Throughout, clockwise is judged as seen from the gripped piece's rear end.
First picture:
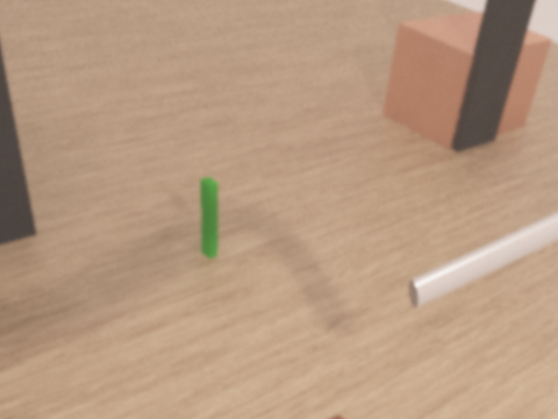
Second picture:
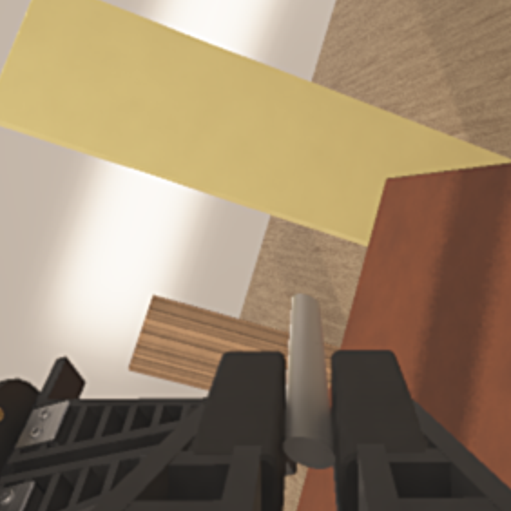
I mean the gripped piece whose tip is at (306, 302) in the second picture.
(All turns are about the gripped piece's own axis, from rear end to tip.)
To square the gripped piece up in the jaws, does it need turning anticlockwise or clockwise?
Anticlockwise
